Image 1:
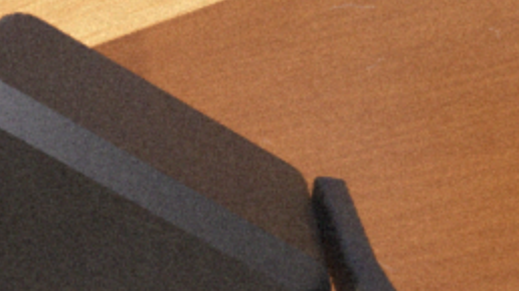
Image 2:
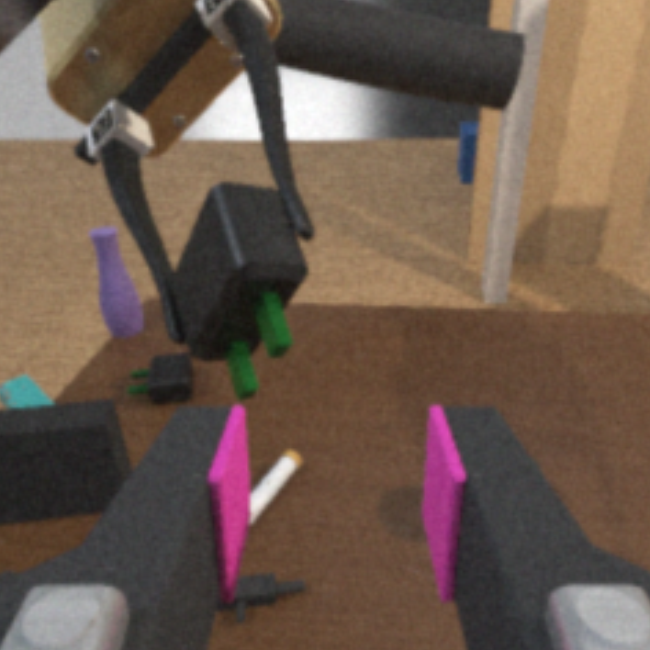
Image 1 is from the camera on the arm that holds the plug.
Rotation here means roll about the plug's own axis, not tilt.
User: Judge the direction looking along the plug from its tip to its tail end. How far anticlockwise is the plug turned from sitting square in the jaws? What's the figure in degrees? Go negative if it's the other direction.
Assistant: 26.5
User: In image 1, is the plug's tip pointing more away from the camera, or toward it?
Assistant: away
